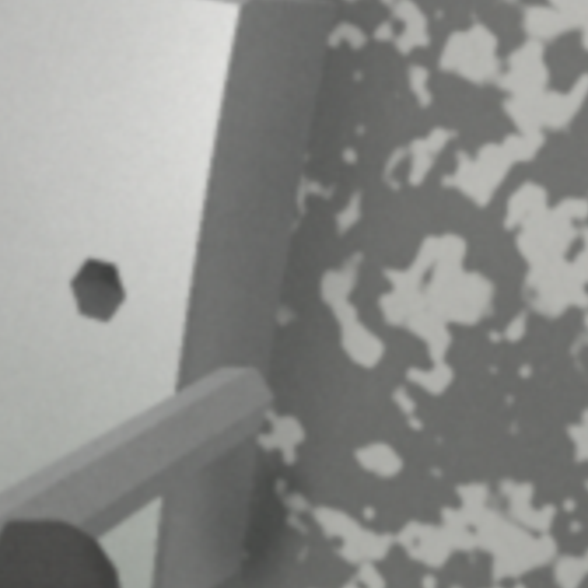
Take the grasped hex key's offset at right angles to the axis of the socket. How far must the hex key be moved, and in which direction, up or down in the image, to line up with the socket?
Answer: 11.5 mm up

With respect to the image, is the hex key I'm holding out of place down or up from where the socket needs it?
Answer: down

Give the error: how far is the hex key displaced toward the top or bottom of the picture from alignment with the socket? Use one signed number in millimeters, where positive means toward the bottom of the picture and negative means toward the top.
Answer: +11.5 mm

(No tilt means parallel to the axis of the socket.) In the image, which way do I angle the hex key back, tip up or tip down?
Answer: Tip down

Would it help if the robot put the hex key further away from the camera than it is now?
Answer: Yes

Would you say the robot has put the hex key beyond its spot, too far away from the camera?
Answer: No

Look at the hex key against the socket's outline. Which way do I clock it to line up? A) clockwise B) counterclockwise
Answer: A

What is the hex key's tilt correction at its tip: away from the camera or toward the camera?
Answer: The tip needs 5.7° toward the camera.

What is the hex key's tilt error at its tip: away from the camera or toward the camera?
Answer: The tip is off by 5.7° away from the camera.

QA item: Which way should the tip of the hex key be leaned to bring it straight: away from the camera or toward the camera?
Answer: The tip should be leaned 5.7° toward the camera.
